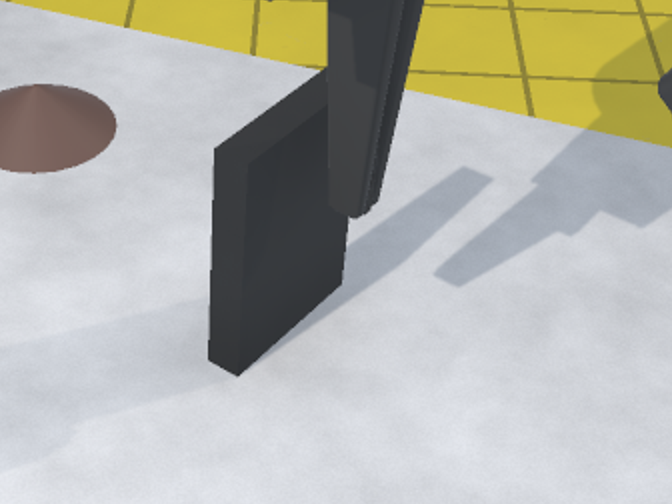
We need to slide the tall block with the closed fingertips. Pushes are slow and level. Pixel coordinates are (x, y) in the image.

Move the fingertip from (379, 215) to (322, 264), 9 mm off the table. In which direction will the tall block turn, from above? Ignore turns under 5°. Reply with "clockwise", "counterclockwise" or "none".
none
